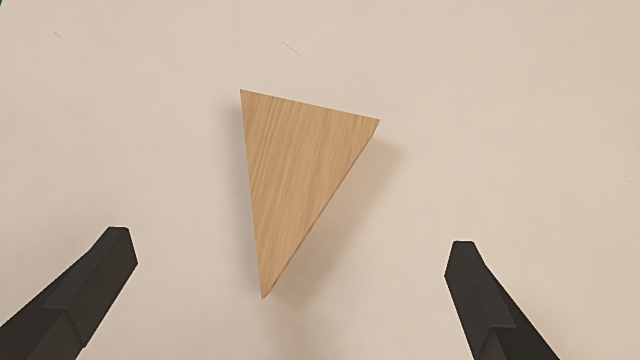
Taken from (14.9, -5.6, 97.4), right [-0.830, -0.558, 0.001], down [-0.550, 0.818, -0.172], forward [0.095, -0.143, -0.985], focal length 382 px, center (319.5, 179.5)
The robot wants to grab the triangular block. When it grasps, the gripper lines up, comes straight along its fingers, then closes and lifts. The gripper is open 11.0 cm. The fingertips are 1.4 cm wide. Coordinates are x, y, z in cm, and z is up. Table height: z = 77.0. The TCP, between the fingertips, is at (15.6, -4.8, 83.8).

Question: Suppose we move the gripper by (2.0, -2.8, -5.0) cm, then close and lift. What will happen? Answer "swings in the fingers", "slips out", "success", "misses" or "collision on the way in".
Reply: success

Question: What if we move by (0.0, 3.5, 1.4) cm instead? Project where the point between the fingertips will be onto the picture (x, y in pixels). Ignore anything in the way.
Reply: (221, 350)

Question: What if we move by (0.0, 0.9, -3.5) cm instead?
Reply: (284, 269)

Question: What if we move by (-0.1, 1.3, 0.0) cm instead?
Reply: (271, 284)

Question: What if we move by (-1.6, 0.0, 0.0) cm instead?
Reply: (329, 279)
